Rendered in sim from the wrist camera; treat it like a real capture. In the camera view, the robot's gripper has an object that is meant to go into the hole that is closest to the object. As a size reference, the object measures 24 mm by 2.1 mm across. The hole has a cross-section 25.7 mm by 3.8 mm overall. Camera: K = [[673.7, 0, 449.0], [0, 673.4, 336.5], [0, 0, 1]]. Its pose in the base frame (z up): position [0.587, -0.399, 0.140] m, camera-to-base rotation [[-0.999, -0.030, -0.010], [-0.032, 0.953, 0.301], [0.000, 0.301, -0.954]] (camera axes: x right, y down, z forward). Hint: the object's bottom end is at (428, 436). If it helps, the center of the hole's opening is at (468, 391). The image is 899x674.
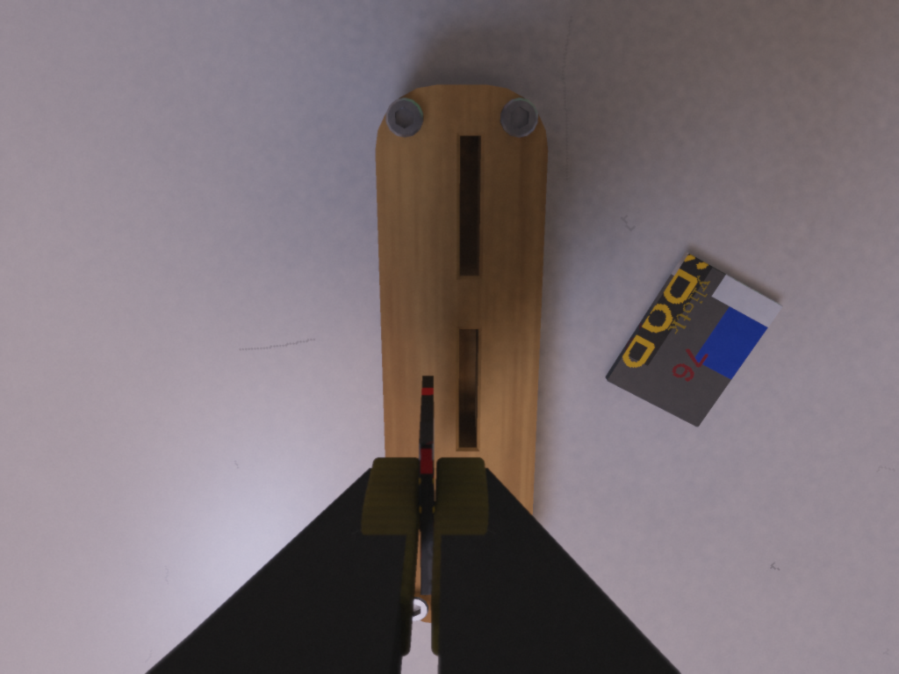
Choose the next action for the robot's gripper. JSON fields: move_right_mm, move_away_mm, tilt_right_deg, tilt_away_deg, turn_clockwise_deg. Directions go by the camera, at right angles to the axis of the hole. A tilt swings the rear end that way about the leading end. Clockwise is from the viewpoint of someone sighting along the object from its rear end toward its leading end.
{"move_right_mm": 7.7, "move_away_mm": -5.0, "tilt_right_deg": -1, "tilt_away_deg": 4, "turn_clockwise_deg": 0}
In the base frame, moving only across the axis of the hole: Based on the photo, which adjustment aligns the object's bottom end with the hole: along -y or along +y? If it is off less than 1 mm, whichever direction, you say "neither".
-y
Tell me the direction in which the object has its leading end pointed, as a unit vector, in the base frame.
[0.02, 0.07, -1.00]
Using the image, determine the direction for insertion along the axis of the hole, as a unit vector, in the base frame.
[0.00, 0.00, -1.00]
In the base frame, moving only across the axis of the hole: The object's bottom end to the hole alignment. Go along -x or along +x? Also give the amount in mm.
-x, 7.6 mm
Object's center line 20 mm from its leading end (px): (427, 483)
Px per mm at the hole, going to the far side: 4.6
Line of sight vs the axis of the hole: 22°
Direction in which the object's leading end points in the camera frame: [-0.02, -0.24, 0.97]
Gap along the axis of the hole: 10.2 mm
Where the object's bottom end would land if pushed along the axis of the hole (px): (430, 414)
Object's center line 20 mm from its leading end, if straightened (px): (424, 491)
